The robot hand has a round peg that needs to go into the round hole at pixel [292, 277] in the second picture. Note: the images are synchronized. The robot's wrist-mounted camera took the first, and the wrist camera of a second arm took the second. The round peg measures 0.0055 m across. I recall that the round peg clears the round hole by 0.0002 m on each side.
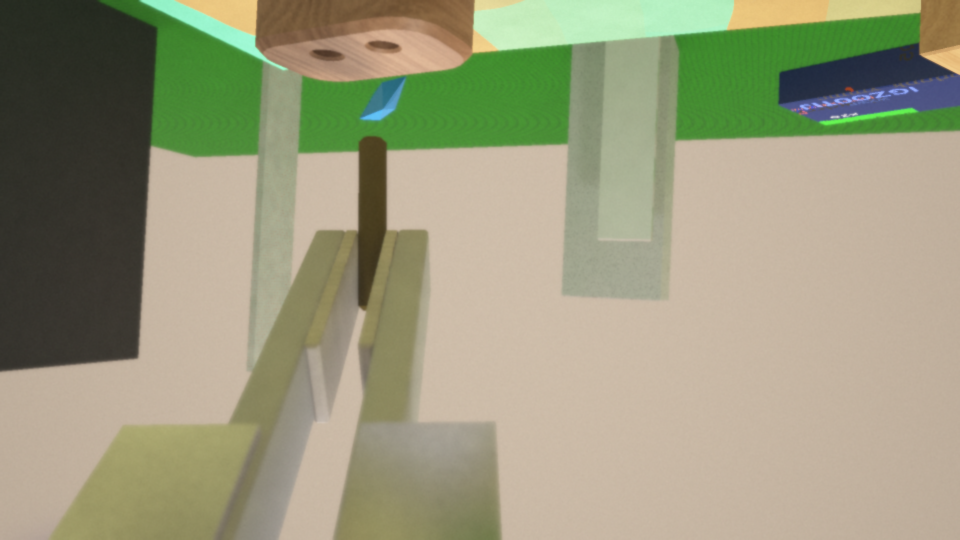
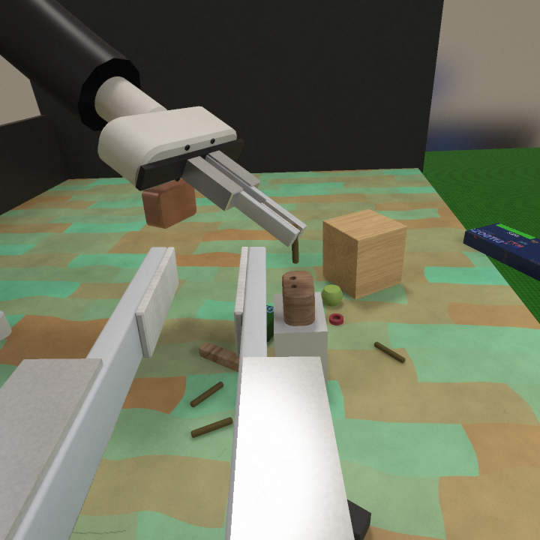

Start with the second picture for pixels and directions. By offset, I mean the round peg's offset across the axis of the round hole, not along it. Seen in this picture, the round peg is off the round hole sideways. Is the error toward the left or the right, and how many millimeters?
Toward the right, 3.1 mm
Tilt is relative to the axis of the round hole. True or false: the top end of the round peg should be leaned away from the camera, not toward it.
False
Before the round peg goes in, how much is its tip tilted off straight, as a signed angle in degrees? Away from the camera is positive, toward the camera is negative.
-3.4°
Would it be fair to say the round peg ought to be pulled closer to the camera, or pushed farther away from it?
pushed
